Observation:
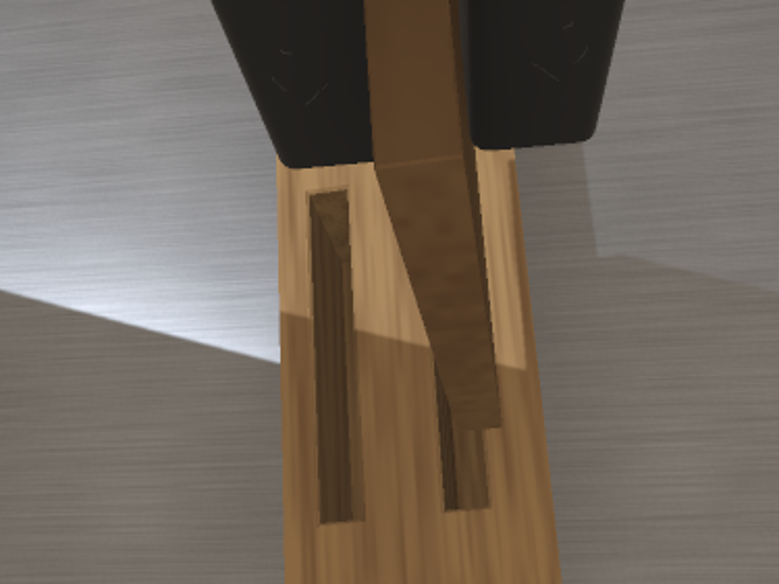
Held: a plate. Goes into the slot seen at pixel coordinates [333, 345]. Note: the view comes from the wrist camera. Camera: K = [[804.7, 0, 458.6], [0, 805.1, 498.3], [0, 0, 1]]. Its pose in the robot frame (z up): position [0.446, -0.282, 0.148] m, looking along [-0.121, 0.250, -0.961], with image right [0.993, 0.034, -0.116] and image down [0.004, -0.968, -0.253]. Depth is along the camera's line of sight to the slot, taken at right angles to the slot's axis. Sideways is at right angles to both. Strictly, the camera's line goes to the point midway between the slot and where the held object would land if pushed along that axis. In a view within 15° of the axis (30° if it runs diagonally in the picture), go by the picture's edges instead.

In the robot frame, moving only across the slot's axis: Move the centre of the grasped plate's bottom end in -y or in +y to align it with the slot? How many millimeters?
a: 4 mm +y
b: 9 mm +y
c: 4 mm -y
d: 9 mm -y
d
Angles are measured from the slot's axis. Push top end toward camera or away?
away
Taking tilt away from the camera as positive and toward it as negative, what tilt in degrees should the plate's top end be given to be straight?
+2°
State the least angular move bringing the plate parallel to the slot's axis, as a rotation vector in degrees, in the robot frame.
[-2, -1, 0]
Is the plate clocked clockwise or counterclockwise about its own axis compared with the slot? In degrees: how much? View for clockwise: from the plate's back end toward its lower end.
0°
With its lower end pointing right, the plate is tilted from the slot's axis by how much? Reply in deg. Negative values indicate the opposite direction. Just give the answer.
0
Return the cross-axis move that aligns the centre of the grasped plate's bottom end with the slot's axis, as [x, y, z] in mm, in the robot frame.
[-23.7, -8.6, 0.0]
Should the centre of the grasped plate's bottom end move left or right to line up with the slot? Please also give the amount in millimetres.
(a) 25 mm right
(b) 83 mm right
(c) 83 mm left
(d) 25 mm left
d
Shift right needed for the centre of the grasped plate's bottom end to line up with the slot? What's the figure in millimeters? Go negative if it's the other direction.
-25
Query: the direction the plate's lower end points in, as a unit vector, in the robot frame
[-0.02, 0.03, -1.00]
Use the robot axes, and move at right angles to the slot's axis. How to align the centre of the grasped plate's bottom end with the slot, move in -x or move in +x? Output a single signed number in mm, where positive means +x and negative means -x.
-24
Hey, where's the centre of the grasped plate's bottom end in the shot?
(462, 236)
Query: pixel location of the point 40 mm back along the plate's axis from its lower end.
(425, 17)
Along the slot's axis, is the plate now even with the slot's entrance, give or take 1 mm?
no
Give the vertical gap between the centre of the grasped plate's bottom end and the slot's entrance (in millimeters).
18 mm
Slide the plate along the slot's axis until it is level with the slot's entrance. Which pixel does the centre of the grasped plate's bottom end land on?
(474, 295)
